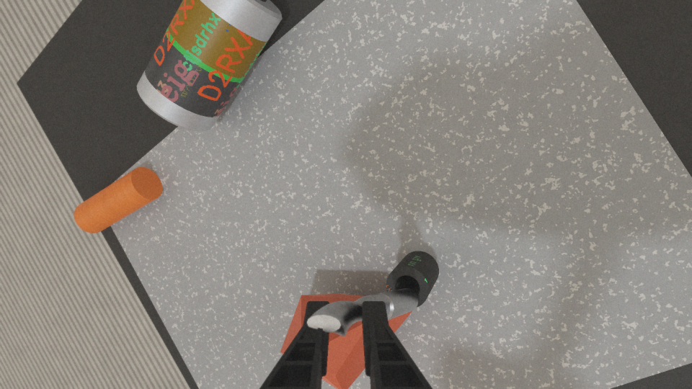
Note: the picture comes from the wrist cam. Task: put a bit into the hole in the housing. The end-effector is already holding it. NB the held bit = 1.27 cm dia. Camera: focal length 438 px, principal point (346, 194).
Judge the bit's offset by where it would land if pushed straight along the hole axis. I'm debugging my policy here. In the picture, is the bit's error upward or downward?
Downward

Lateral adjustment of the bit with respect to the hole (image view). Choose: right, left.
Left

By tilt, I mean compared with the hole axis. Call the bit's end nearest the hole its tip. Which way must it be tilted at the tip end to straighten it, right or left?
left

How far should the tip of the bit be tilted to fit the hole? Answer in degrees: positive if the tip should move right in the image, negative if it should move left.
-3°

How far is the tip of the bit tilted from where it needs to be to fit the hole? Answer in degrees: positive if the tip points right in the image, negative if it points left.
+3°

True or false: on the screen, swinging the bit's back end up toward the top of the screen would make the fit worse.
True

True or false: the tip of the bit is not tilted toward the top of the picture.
True
